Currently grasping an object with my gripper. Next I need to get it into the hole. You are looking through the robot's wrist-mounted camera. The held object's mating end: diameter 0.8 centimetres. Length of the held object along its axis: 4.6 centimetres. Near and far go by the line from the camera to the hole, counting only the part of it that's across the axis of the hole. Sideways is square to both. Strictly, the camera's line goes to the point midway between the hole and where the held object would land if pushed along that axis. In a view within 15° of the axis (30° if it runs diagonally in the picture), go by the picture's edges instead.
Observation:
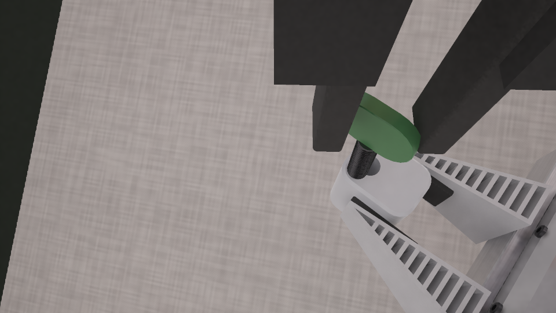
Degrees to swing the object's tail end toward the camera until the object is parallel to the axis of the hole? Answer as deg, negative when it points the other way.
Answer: 0
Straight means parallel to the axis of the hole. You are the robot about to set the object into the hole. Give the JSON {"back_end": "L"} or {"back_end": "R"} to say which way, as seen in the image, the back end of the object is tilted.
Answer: {"back_end": "L"}
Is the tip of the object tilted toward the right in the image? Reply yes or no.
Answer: yes
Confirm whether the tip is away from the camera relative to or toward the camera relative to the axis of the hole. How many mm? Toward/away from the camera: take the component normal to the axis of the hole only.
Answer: toward, 4.3 mm
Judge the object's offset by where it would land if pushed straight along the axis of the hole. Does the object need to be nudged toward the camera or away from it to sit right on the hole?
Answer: Away from it
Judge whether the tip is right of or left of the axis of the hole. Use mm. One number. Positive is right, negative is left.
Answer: -3.1
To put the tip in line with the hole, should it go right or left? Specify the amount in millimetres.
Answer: right, 3.1 mm
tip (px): [357, 170]
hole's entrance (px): [369, 165]
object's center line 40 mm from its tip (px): [378, 120]
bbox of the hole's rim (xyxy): [358, 155, 380, 175]
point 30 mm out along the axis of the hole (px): [390, 132]
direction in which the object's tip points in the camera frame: [0.02, 0.39, 0.92]
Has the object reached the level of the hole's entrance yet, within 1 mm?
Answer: yes
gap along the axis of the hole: 0.3 mm
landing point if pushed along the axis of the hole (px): [357, 170]
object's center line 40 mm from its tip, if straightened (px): [382, 123]
